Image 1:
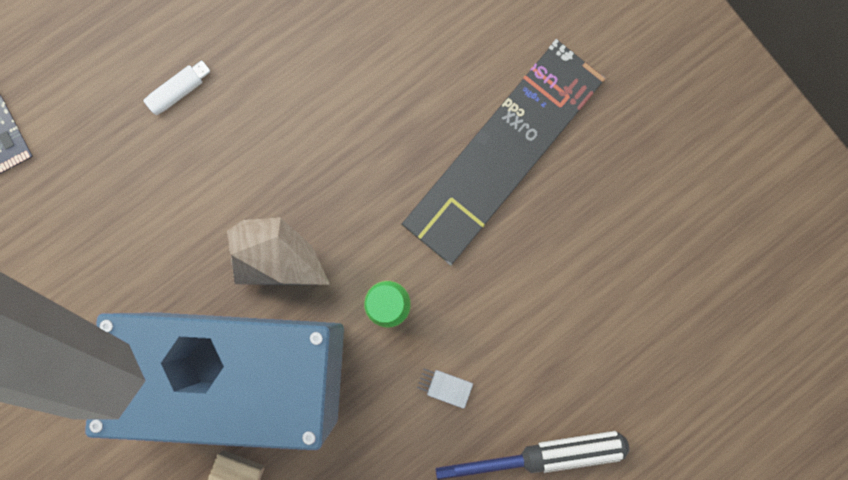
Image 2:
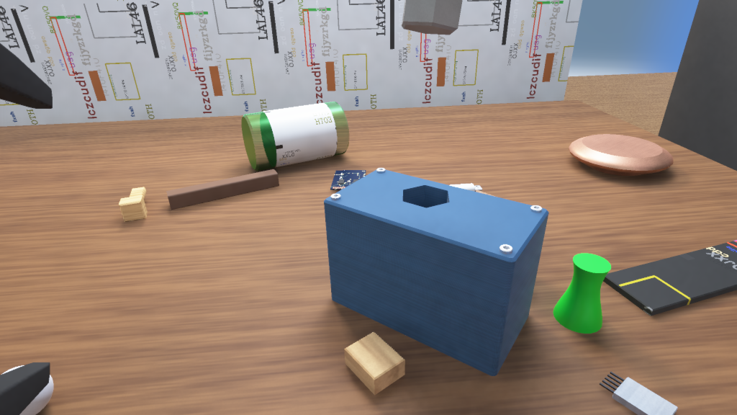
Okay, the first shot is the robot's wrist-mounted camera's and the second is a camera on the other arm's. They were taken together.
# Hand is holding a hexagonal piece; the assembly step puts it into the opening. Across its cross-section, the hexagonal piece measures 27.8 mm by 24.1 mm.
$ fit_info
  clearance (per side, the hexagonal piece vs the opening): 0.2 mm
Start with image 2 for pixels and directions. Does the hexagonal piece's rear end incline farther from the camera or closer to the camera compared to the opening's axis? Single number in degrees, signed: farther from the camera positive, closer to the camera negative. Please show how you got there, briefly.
If it were straight, the hexagonal piece would be seen about 85° from end-on
It's seen about 98° from end-on
Its rear end leans 98 - 85 = 13° farther from the camera, so its tip points closer to the camera
Final answer: +13
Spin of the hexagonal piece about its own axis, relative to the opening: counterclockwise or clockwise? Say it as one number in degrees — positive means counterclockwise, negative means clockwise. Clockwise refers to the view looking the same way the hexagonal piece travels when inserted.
+4
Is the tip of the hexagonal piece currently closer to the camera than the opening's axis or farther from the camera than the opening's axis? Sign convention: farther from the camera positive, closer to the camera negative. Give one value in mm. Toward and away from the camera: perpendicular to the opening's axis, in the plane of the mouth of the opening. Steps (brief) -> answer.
Image 2: tip at (428, 30), opening at (425, 195)
Image 1: tip at (103, 381), opening at (192, 364)
Let g be the gap along the axis, d the offset away from image 2's camera, and s the offset to the right in image 2
s ≈ -2.0 mm
In image 2 it looks 75.1 mm out along the axis: 0.9 g + 0.44 d = 75.1
In image 1 it looks -1.9 mm across the axis (down is positive): -0.98 d - 0.18 s = -1.9
Solving: g = 82.3 mm, d = 2.3 mm
Final answer: +2.3
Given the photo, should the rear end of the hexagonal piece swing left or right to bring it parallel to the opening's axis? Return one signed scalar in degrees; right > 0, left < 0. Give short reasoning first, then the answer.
Tip at (428, 30)
10 mm back along its center line: (431, 6)
If it were straight, that would be at (429, 5)
The difference has a component of 2.7 px right
At about 2.27 px/mm, that's 2.7 / 2.27 = 1.2 mm
Its rear end leans asin(1.2 / 10) = 7° that way, so its tip points left
Final answer: -7
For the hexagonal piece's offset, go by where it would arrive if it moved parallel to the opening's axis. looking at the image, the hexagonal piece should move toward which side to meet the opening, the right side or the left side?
the right side
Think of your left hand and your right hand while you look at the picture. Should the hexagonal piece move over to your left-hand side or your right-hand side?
It should move over to the right-hand side.
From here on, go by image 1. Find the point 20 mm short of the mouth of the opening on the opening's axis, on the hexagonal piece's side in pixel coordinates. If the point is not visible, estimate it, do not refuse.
(177, 368)
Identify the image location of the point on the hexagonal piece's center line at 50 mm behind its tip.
(24, 351)
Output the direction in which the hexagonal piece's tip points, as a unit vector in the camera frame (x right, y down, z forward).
[-0.03, 0.35, 0.94]
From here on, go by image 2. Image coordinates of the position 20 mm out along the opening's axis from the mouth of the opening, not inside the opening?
(427, 160)
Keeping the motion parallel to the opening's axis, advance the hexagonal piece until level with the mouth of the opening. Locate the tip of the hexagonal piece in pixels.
(422, 193)
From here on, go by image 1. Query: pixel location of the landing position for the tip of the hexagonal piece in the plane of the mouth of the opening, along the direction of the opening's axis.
(186, 362)
